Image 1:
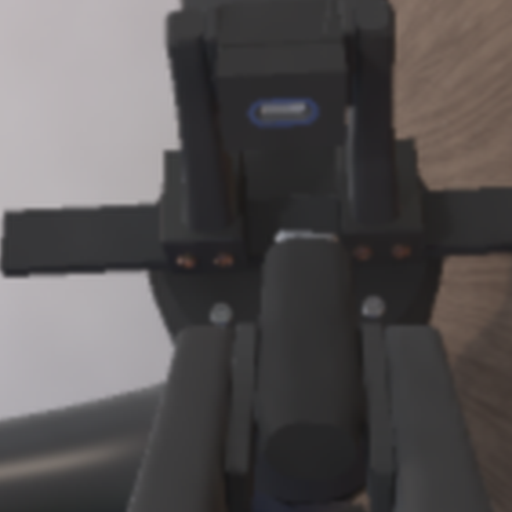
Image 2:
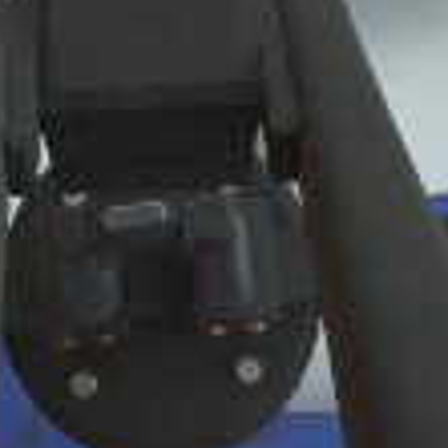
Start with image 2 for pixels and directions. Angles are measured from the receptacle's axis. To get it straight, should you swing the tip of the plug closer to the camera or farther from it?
farther

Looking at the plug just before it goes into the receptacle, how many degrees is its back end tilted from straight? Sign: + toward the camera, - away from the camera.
-15°

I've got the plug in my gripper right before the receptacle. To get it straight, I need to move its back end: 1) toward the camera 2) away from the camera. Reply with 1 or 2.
1

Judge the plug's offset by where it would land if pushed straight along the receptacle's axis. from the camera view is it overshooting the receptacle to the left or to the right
to the left

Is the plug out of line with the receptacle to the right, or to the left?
left
